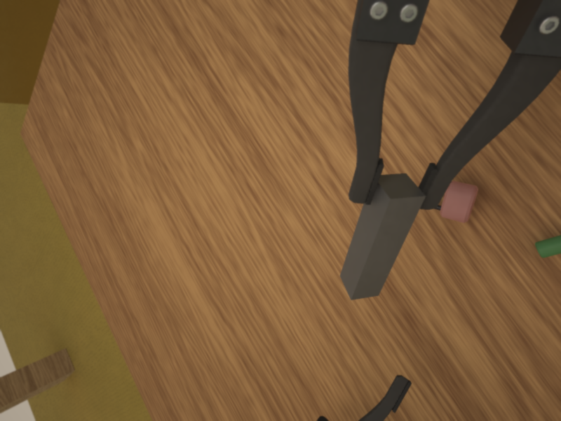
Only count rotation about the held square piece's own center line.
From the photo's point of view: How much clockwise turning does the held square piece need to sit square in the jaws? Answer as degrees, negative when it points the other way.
+18
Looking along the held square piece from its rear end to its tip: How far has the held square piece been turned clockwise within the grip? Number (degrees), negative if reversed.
-18
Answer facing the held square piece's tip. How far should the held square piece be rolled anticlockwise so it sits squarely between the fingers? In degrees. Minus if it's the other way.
+18
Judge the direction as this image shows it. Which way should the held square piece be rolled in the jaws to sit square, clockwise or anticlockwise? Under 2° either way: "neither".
Clockwise
